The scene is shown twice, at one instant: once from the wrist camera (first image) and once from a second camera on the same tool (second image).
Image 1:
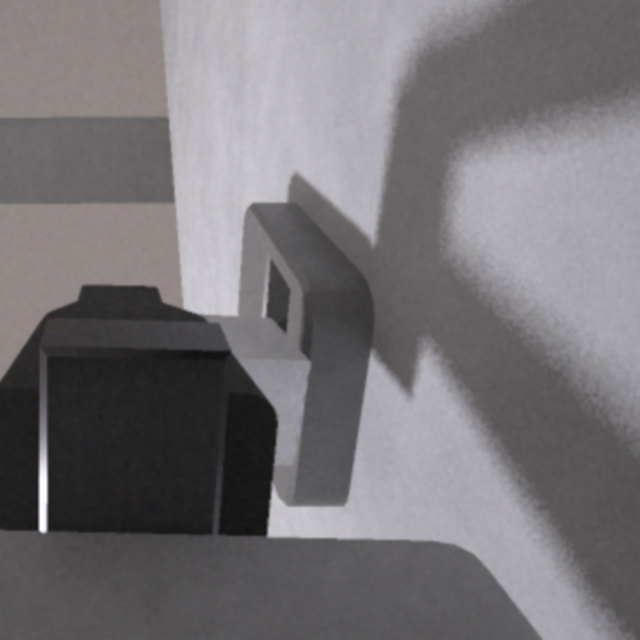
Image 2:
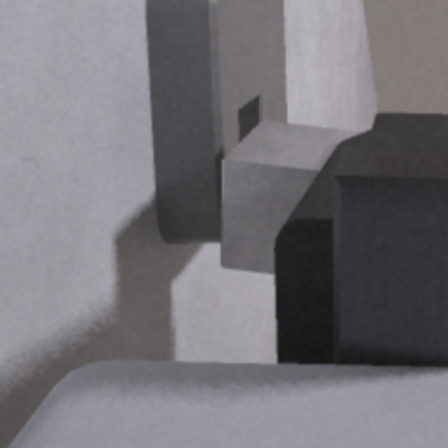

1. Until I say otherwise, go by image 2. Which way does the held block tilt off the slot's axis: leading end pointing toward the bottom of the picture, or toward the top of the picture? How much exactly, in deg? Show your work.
Leading end at [241, 189]
10 mm back along its center line: [285, 194]
If it were straight, that would be at [286, 188]
The difference has a component of 5.8 px toward the bottom of the picture
At about 4.68 px/mm, that's 5.8 / 4.68 = 1.2 mm
Its rear end leans asin(1.2 / 10) = 7° that way, so its leading end points toward the top of the picture
So: 7° up
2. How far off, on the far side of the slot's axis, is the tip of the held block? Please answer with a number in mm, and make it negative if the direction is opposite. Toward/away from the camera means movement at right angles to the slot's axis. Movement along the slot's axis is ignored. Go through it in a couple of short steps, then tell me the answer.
Image 2: leading end at [241, 189], slot at [252, 146]
Image 1: leading end at [283, 387], slot at [274, 312]
Let g be the gap along the axis, d the offset away from image 2's camera, and s the offset downward in image 2
s ≈ 10.2 mm
In image 2 it looks -2.2 mm out along the axis: 0.97 g + 0.24 d - 0.01 s = -2.2
In image 1 it looks 16.8 mm across the axis (down is positive): -0.69 d - 0.73 s = 16.8
Solving: g = 6.5 mm, d = -35.1 mm
So: -35.1
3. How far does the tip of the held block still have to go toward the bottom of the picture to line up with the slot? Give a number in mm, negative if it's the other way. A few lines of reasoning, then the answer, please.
Leading end at [241, 189], slot at [252, 146]
Gap along the axis ≈ 6.7 mm
Pushed straight in, it lands at [211, 189]
Its miss has a component of 41.7 px toward the bottom of the picture
Scale that way ≈ 4.09 px/mm
Offset = 41.7 / 4.09 = 10.2 mm
So: -10.2
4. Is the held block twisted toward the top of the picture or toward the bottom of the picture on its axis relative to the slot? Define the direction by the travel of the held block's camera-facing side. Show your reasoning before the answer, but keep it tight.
Across its leading end, its midline runs from [240, 235] to [242, 140]
Matched to the slot, that would run from [237, 238] to [244, 138]
So it's rolled about 7° toward the bottom of the picture
So: Down
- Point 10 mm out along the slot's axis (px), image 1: [239, 312]
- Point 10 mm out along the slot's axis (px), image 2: [288, 146]
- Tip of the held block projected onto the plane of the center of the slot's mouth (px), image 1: [312, 386]
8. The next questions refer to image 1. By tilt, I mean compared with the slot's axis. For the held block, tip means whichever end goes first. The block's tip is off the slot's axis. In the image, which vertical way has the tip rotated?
Down
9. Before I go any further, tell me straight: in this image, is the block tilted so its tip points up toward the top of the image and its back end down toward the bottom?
No
